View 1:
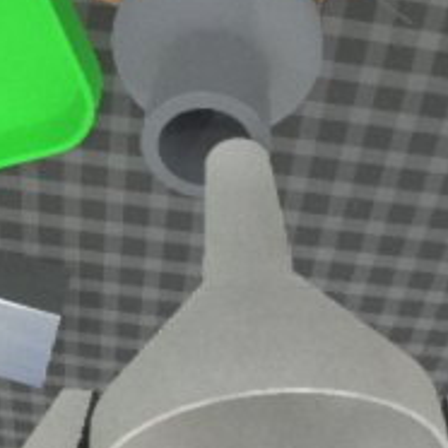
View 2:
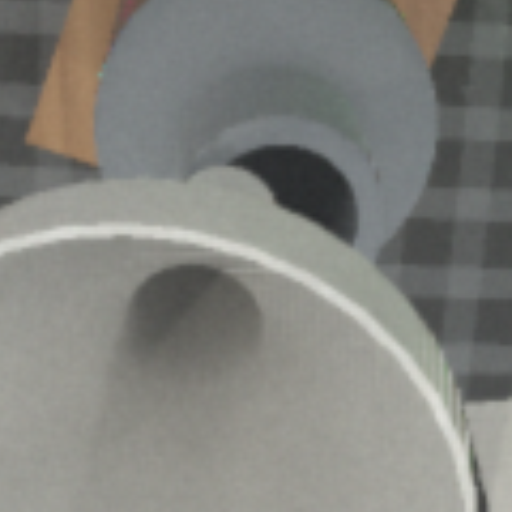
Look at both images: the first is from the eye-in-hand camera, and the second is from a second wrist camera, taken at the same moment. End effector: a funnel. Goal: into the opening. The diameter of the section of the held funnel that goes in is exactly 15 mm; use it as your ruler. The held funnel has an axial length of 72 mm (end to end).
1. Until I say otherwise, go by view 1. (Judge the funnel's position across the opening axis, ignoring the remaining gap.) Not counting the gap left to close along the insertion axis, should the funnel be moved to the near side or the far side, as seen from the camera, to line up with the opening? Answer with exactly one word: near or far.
near
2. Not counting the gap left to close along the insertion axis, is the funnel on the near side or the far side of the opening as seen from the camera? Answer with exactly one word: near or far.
far
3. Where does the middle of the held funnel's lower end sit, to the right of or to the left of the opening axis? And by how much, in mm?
6 mm right
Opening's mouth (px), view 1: [205, 148]
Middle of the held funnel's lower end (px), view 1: [237, 164]
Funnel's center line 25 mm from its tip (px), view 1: [247, 256]
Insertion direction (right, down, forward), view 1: [0.02, -0.61, 0.79]
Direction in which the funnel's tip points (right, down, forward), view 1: [-0.08, -0.61, 0.79]
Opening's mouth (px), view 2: [279, 220]
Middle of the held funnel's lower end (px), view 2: [224, 217]
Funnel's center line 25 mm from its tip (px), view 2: [202, 299]
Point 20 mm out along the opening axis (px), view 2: [288, 284]
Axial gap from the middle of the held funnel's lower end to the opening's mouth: 3 mm
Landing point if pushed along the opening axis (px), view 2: [224, 209]
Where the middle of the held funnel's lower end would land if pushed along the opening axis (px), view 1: [238, 156]
